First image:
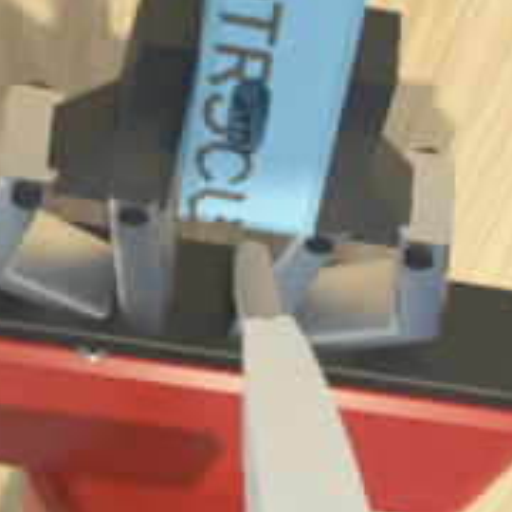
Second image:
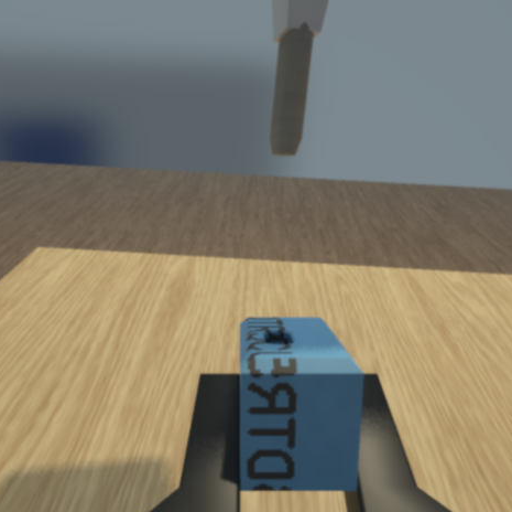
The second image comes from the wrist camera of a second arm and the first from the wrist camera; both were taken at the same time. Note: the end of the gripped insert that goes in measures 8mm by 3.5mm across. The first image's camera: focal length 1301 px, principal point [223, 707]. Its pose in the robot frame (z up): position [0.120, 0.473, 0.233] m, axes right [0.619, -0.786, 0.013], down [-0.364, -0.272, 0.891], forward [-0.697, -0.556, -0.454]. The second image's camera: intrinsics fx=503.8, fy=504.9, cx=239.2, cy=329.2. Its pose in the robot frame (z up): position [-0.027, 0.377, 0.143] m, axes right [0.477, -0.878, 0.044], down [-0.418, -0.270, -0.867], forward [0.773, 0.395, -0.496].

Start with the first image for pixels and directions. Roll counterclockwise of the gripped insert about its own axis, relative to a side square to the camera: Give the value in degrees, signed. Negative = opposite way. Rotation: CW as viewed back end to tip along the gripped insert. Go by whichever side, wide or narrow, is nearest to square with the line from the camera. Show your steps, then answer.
Across its tip, its midline runs from [237, 265] to [261, 264]
Square to the camera, that would run from [237, 268] to [261, 262]
So it's rolled about 11° clockwise
Final answer: -11

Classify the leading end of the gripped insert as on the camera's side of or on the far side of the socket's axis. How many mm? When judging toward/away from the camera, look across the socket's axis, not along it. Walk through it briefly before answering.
The first image: tip at [249, 265], socket at [247, 119]
The second image: tip at [283, 155], socket at [278, 336]
Let g be the gap along the axis, d the offset away from the first image's camera, and s the offset to the right in the first image
s ≈ -0.9 mm
In the first image it looks 14.0 mm out along the axis: 0.38 g + 0.92 d + 0.01 s = 14.0
In the second image it looks 26.5 mm out along the axis: 0.97 g - 0.23 d + 0.08 s = 26.5
Solving: g = 28.2 mm, d = 3.6 mm
Final answer: Far side, 3.6 mm

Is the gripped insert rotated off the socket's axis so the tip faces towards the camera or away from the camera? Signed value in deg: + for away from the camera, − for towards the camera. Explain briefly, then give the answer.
If it were straight, the gripped insert would be seen about 28° from end-on
It's seen about 32° from end-on
Its back end leans 32 - 28 = 4° away from the camera, so its tip points towards the camera
Final answer: -4

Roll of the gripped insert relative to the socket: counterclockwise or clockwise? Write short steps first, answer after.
Across its tip, its midline runs from [237, 265] to [261, 264]
Matched to the socket, that would run from [237, 264] to [261, 266]
So it's rolled about 10° counterclockwise
Final answer: Counterclockwise

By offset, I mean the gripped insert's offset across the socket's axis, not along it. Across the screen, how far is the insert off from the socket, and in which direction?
0.9 mm to the left

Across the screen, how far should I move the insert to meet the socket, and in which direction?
0.9 mm to the right
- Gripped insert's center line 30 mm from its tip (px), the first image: [285, 446]
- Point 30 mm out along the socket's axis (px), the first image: [256, 241]
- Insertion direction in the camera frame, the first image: [-0.02, -0.73, 0.69]
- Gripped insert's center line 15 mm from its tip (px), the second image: [295, 40]
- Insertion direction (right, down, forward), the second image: [0.00, 0.97, 0.23]
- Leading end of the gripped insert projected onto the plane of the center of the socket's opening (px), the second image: [279, 342]
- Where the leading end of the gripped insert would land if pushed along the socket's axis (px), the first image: [242, 148]

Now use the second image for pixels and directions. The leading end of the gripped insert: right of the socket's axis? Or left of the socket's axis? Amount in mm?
Right, 0.3 mm

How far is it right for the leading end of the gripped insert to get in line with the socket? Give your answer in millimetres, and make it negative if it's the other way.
-0.3
